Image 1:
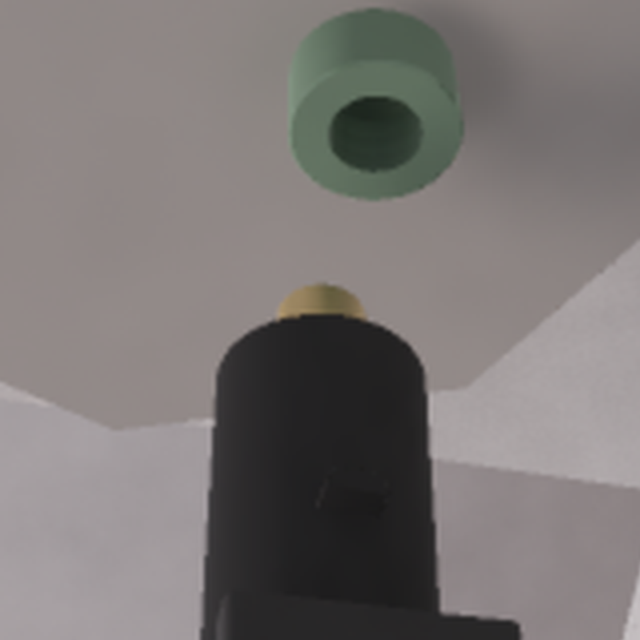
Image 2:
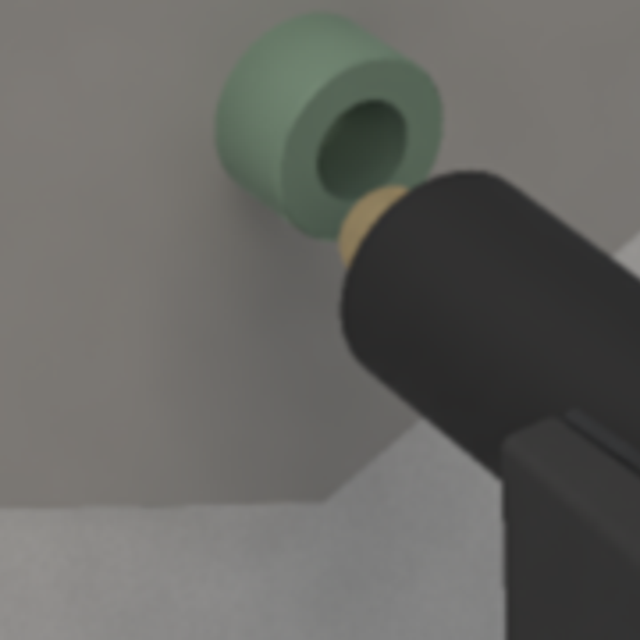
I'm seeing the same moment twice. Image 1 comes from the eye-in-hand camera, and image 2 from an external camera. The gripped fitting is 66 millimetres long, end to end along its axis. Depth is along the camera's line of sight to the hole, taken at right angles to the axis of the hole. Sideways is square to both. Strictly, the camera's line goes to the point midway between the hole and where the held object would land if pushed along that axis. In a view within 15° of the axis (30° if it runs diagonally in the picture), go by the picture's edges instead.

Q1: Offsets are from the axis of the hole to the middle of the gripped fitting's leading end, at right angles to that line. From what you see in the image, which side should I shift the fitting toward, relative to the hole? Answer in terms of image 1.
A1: The right
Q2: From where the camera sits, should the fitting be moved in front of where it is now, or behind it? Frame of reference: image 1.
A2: in front
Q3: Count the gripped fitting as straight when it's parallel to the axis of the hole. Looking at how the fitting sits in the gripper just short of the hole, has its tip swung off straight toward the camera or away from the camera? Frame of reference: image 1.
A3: Its tip has swung 2° toward the camera.
